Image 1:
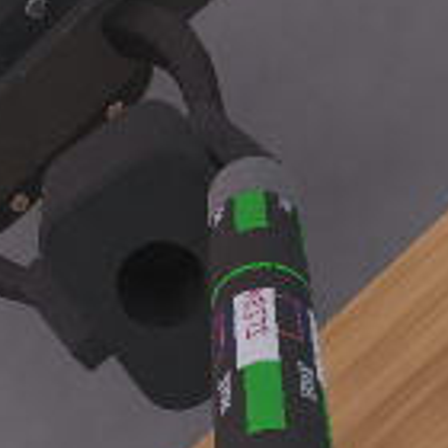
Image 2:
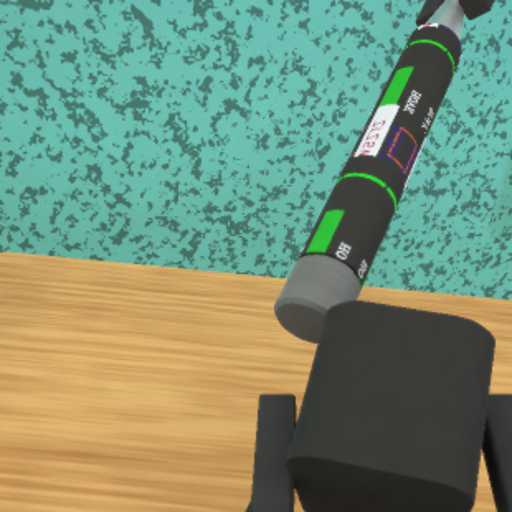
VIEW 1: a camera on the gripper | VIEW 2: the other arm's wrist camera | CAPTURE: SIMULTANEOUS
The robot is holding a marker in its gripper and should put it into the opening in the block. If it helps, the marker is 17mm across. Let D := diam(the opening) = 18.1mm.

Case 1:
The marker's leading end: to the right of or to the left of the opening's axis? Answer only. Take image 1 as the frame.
Right

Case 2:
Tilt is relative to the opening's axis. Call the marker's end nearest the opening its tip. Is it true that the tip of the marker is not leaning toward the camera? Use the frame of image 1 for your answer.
No

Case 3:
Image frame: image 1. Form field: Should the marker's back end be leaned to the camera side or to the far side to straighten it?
The back end should be leaned 6.5° to the camera side.

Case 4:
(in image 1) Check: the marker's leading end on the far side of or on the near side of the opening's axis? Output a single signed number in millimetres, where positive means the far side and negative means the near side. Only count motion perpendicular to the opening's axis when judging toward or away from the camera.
-13.7

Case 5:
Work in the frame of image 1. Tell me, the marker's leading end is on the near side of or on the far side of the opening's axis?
Near side

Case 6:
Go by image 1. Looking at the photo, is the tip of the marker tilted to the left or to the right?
To the right.

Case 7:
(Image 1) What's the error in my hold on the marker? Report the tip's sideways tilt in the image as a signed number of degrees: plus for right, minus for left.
5.4°

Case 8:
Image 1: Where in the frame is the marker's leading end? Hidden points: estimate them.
(253, 197)

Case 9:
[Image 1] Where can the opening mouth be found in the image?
(161, 286)

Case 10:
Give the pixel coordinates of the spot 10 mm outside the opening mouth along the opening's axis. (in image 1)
(163, 306)

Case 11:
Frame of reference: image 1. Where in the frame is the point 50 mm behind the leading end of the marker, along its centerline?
(264, 340)

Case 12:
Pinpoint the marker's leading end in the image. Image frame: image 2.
(306, 324)

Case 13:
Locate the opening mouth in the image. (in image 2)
(410, 361)

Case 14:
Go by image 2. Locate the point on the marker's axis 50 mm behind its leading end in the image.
(375, 176)

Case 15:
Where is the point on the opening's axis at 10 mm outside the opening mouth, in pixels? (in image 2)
(417, 323)

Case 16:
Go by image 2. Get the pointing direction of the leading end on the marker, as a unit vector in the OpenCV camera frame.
[-0.36, 0.80, -0.47]

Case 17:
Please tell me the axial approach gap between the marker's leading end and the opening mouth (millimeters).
2.0 mm

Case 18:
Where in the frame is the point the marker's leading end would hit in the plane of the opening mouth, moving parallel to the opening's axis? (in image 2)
(304, 331)

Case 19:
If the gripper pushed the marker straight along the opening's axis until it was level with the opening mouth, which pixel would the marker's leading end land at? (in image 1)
(251, 193)

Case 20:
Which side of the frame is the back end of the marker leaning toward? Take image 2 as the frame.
Right

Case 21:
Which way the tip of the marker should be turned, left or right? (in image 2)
It should be turned to the right.
